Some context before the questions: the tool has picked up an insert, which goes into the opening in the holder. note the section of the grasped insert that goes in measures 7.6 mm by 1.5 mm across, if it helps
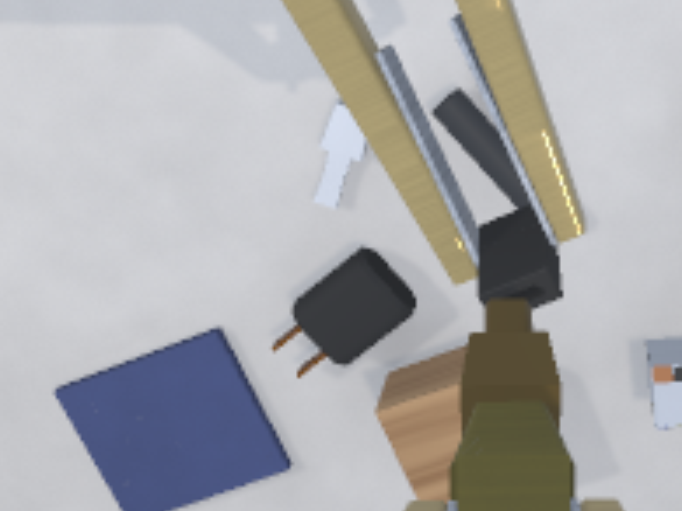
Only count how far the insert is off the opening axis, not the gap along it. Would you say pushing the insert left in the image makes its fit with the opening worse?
Yes

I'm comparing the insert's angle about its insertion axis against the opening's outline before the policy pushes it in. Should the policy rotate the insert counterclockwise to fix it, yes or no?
Yes.

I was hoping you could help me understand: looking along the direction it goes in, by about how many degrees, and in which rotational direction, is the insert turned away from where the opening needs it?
24° clockwise

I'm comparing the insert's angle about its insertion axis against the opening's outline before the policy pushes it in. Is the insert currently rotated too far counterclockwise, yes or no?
No.

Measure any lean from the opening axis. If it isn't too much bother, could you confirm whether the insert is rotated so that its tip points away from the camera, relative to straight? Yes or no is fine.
No

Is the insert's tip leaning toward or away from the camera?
It's leaning toward the camera.

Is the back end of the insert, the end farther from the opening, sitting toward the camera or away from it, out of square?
Away from it
